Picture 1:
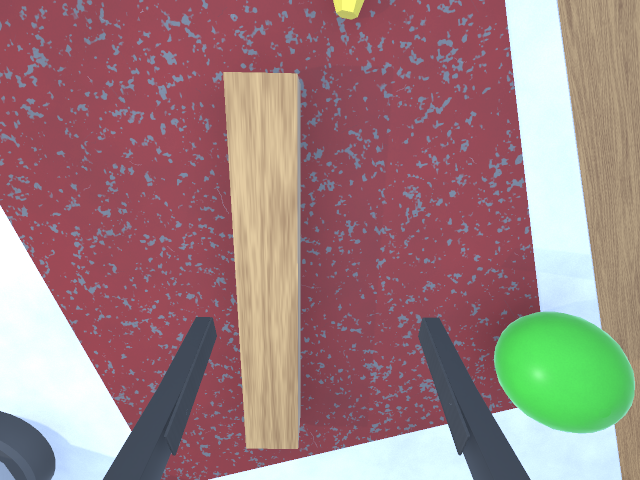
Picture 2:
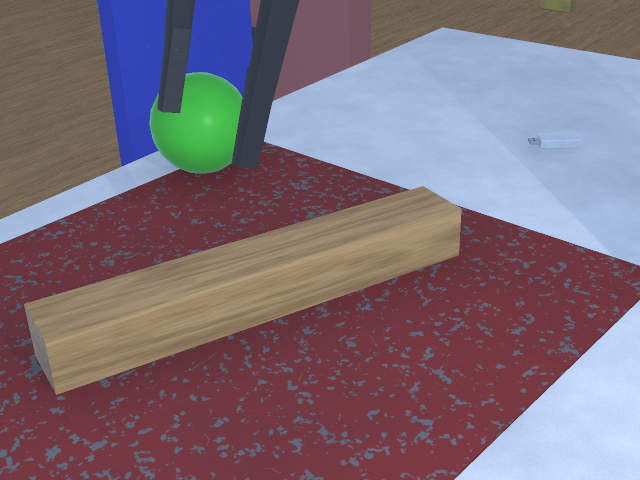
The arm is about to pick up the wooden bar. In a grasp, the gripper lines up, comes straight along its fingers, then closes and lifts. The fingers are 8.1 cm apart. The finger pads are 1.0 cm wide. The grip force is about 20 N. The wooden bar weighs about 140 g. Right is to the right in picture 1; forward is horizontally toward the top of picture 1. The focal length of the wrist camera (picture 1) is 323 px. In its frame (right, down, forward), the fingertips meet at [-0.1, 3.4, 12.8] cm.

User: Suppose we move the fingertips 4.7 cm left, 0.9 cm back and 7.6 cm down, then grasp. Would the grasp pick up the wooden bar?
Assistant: Yes.

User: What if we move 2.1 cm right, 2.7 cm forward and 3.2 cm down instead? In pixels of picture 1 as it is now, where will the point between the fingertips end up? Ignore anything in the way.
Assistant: [362, 239]

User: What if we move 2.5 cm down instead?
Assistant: [317, 298]
